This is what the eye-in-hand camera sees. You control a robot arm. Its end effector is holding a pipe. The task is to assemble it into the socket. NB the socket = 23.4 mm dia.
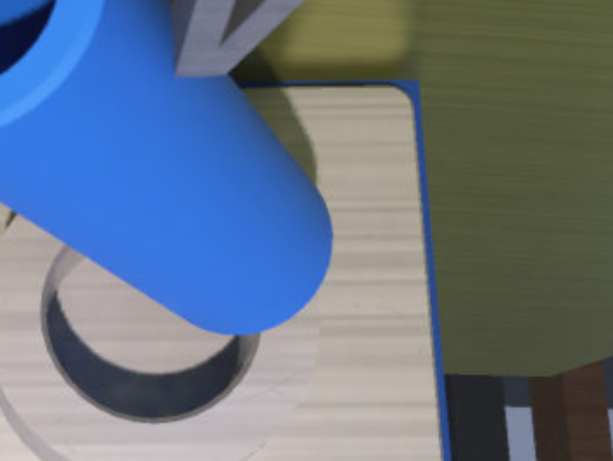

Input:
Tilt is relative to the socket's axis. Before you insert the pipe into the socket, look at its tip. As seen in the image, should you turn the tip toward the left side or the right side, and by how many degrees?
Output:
The left side, 20.1 degrees
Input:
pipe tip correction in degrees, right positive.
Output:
-20.1
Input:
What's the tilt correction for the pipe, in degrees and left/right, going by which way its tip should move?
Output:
20.1° left
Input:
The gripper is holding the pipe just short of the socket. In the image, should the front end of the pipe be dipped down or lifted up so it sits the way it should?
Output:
down
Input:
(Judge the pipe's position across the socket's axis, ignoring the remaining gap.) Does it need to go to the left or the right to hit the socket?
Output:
left
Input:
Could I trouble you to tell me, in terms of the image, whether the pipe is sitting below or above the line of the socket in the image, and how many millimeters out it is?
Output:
Above, 6 mm
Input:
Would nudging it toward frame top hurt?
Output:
Yes
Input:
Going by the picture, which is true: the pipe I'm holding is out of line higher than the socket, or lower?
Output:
higher
